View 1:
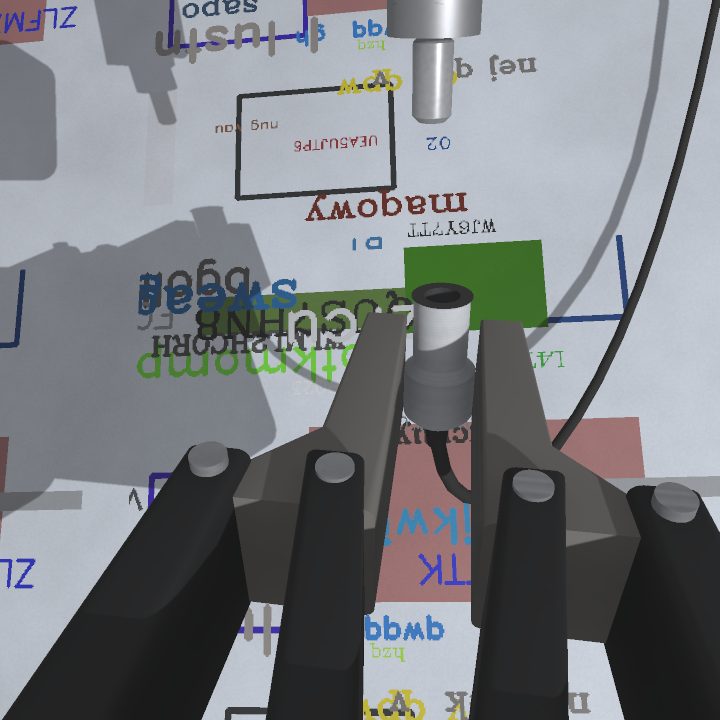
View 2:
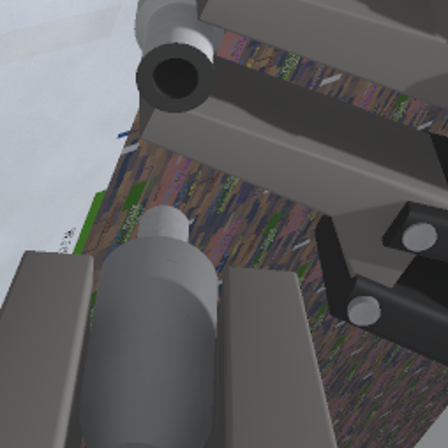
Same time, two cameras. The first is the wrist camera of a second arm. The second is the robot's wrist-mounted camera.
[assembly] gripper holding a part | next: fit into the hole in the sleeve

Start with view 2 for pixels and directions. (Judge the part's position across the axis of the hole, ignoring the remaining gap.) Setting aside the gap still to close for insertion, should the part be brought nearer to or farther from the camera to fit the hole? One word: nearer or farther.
nearer
